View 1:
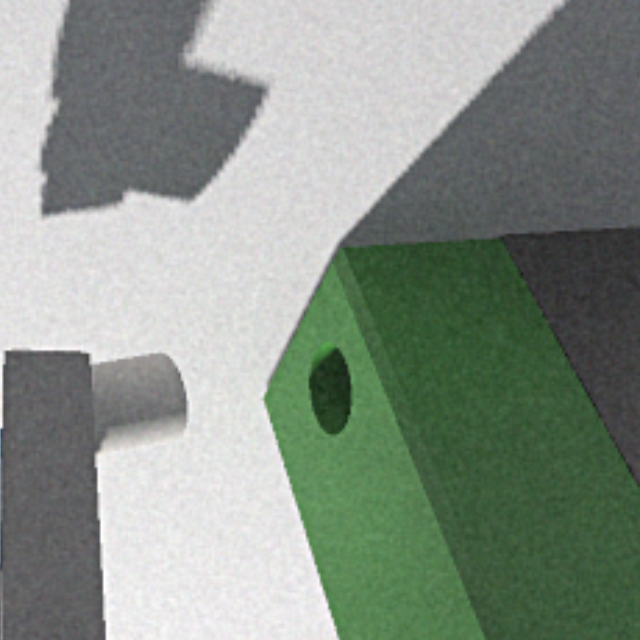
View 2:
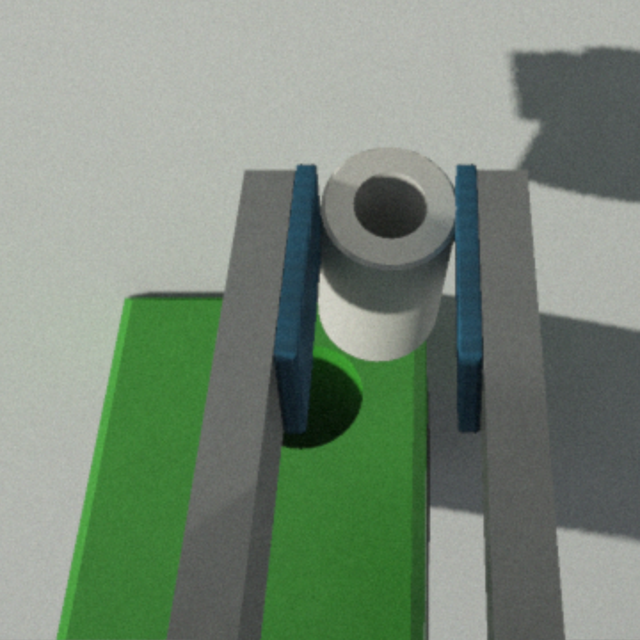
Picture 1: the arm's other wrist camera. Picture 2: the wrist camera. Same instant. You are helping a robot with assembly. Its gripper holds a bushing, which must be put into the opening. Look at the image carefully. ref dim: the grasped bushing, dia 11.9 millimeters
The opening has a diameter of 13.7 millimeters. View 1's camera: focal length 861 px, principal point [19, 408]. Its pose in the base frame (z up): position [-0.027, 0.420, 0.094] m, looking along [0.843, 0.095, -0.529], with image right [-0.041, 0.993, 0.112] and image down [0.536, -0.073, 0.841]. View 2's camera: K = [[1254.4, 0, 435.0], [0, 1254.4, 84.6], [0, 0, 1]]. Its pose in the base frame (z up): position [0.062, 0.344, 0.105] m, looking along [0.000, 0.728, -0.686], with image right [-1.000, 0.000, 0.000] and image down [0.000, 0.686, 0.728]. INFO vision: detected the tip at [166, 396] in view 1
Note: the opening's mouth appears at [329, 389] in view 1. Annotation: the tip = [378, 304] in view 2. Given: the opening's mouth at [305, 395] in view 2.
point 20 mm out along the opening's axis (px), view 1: [198, 398]
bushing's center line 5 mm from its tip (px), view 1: [131, 403]
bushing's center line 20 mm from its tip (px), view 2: [389, 212]
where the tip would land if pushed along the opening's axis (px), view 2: [386, 437]
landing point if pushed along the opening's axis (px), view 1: [366, 382]

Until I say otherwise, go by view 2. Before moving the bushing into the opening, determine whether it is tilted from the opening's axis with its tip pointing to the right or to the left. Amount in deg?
left, 4°

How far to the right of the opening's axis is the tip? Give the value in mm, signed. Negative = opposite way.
+8.9

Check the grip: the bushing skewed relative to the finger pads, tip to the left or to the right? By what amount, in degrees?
left, 5°

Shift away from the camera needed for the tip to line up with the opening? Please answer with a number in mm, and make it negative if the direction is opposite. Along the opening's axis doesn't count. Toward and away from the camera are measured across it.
+6.8

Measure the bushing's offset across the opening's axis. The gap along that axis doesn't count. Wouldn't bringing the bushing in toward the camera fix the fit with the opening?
No

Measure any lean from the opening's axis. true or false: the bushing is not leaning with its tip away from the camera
false

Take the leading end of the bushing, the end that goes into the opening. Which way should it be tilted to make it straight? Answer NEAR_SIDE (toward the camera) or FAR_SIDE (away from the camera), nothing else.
NEAR_SIDE

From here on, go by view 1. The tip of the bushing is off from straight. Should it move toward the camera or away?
toward
